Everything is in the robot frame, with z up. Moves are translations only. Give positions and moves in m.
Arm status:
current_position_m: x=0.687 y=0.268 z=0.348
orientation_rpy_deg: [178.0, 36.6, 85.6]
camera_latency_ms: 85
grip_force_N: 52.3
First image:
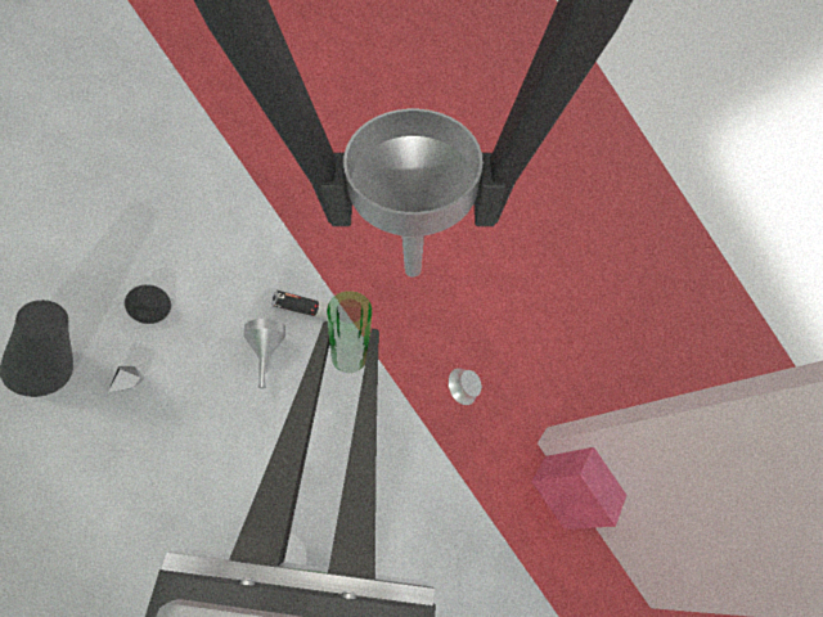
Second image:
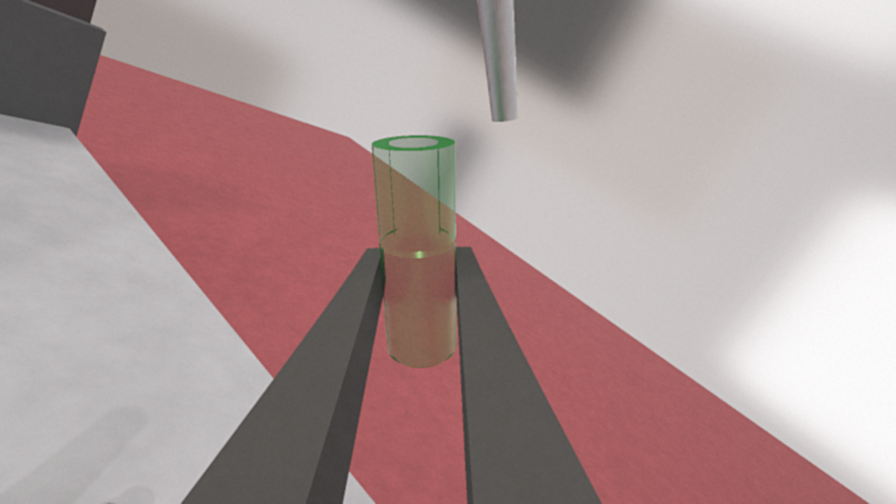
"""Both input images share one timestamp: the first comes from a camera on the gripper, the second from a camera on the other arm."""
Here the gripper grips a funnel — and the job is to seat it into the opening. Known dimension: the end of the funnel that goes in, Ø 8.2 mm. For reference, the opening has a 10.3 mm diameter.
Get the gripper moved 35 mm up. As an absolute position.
x=0.687 y=0.268 z=0.383
